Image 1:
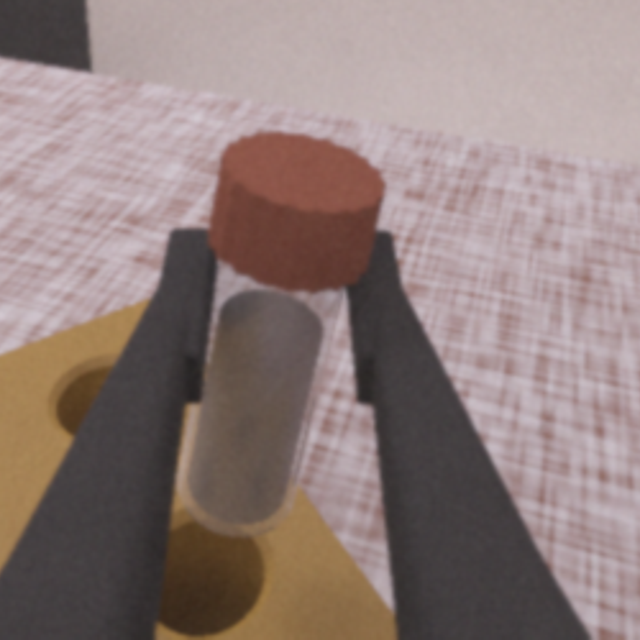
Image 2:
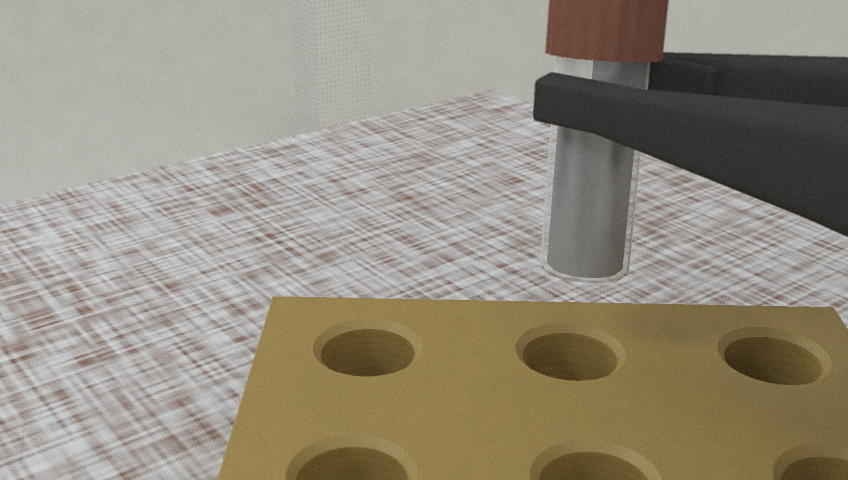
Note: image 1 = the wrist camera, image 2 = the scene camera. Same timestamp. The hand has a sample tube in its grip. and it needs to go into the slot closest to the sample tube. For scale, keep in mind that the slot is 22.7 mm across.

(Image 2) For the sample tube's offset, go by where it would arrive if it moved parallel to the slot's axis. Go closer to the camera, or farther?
Closer.

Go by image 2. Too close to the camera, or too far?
Too far.

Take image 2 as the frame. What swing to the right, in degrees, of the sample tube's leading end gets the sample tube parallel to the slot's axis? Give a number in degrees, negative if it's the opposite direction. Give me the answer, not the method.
0

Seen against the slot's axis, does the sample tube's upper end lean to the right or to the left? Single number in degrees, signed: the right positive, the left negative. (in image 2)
0

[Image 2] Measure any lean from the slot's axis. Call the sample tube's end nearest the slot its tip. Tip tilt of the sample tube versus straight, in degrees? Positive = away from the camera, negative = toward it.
-11°
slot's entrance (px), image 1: [203, 567]
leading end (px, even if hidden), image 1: [235, 489]
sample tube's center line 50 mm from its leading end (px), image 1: [287, 246]
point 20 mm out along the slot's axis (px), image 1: [201, 488]
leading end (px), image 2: [583, 271]
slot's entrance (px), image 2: [570, 350]
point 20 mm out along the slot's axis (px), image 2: [576, 276]
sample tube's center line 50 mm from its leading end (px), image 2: [603, 58]
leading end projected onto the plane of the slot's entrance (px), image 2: [578, 338]
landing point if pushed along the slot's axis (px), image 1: [236, 562]

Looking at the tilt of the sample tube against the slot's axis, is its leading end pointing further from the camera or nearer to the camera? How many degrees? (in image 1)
nearer, 3 degrees

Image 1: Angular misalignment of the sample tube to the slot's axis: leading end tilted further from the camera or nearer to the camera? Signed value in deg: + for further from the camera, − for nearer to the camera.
-3

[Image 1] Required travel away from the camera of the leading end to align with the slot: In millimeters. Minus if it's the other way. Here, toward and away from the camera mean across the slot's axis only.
-0.3
